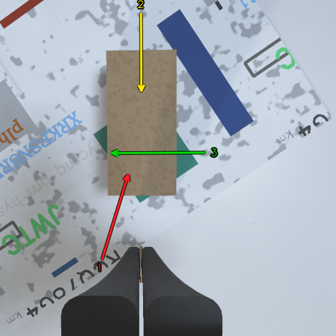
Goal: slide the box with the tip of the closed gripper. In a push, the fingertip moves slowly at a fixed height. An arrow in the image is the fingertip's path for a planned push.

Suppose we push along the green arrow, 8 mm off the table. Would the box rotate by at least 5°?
Yes
